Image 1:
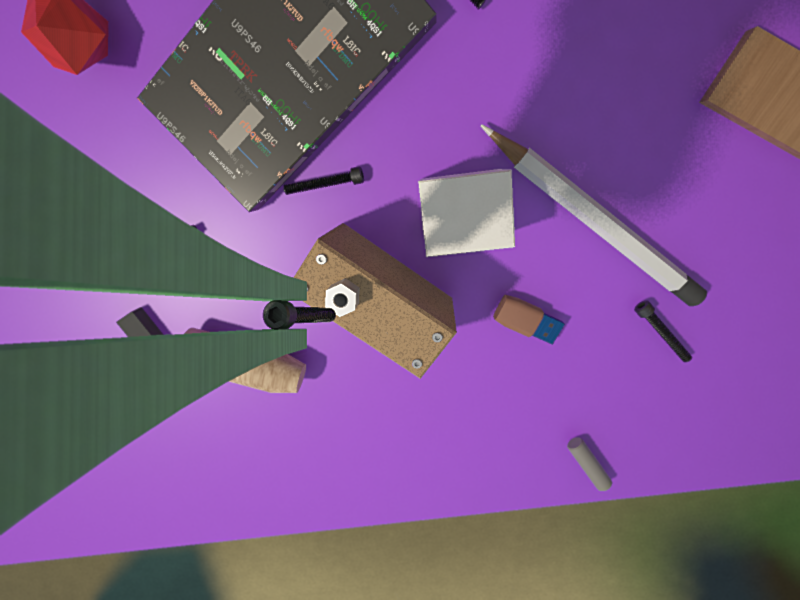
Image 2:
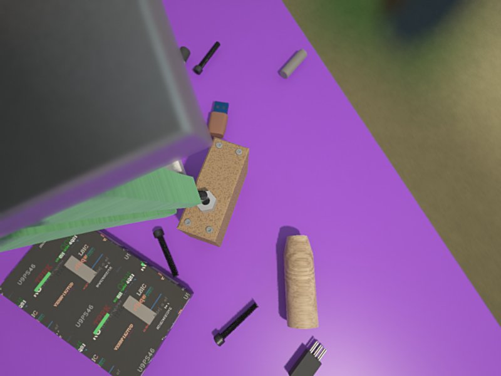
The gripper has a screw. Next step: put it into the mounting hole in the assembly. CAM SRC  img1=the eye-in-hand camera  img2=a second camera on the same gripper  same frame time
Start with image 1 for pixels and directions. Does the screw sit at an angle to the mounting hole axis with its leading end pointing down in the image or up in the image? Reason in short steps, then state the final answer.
Leading end at (329, 315)
30 mm back along its center line: (288, 314)
If it were straight, that would be at (305, 349)
The difference has a component of 32.1 px up in the image
At about 3.44 px/mm, that's 32.1 / 3.44 = 9.3 mm
Its rear end leans asin(9.3 / 30) = 18° that way, so its leading end points down in the image
Answer: Down
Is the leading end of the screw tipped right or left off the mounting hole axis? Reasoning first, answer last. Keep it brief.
Leading end at (329, 315)
30 mm back along its center line: (288, 314)
If it were straight, that would be at (305, 349)
The difference has a component of 16.9 px left
At about 3.6 px/mm, that's 16.9 / 3.6 = 4.7 mm
Its rear end leans asin(4.7 / 30) = 9° that way, so its leading end points right
Answer: Right
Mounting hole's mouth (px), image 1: (340, 300)
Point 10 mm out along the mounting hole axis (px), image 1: (334, 308)
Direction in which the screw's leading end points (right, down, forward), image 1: [0.22, 0.03, 0.97]
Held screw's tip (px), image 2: (203, 195)
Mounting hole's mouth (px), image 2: (205, 200)
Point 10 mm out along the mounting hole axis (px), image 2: (203, 196)
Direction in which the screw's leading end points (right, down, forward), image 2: [0.22, 0.03, 0.97]
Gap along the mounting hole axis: 14.9 mm
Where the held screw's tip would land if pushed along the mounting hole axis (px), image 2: (206, 201)
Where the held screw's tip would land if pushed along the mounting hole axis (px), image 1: (338, 302)
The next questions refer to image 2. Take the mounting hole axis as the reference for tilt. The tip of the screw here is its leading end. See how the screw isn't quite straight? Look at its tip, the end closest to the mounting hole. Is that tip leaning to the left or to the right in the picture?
Right
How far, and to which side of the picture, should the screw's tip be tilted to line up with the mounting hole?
15° to the left
